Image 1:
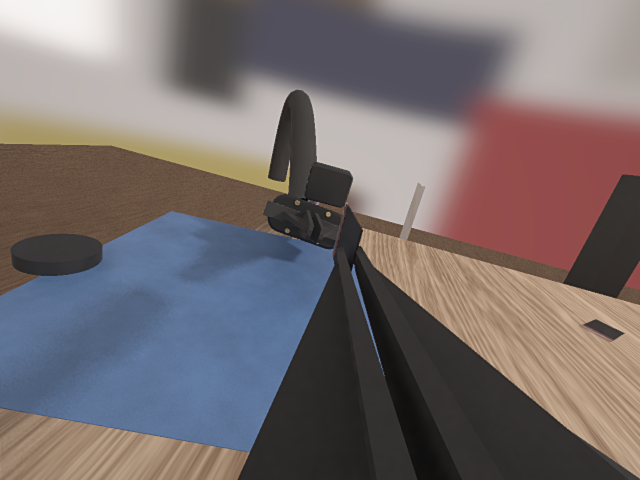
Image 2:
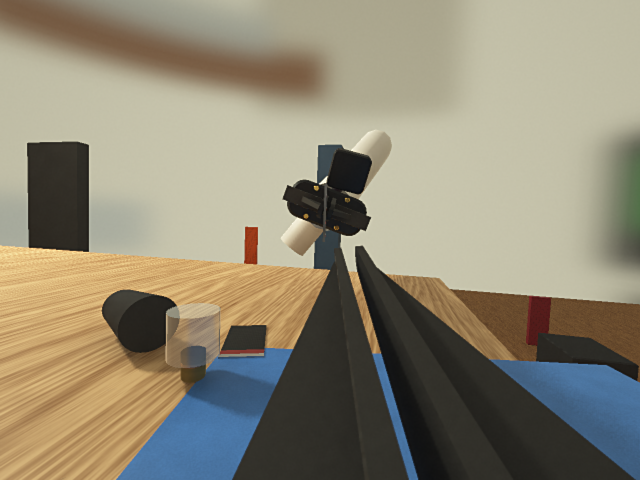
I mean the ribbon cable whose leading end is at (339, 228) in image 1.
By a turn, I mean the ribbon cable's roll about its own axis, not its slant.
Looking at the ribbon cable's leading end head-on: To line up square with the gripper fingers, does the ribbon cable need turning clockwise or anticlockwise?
Clockwise

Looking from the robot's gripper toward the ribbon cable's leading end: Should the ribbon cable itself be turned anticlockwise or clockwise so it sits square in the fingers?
Anticlockwise

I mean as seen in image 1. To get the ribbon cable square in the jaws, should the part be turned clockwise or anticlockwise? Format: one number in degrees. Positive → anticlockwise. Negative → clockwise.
18.9

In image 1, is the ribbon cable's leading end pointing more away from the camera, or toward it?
Away
